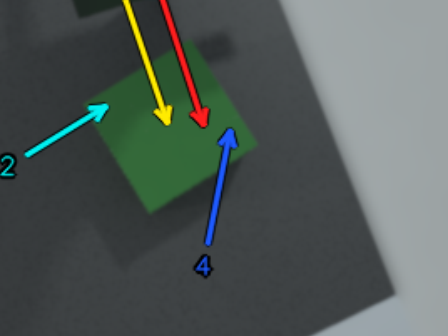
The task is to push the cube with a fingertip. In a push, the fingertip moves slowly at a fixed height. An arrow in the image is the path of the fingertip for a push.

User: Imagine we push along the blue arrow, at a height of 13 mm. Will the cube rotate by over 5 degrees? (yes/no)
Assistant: yes
